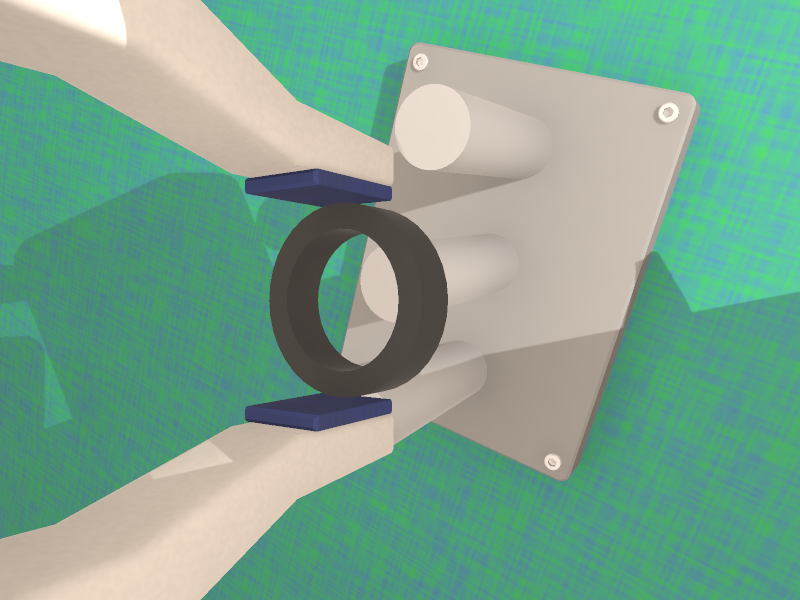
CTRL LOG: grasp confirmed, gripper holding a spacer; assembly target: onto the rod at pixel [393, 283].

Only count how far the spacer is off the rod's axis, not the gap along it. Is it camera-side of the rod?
Yes.
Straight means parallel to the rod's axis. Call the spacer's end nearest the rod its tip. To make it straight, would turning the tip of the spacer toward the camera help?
No
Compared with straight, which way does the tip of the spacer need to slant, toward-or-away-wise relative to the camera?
Away from the camera
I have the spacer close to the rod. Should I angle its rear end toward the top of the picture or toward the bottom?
Bottom
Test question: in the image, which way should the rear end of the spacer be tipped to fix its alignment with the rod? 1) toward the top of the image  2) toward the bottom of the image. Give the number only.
2
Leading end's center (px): (369, 300)
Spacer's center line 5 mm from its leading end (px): (350, 300)
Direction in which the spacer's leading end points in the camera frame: [0.56, 0.00, 0.83]
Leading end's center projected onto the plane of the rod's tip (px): (452, 280)
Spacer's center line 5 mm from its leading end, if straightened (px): (352, 304)
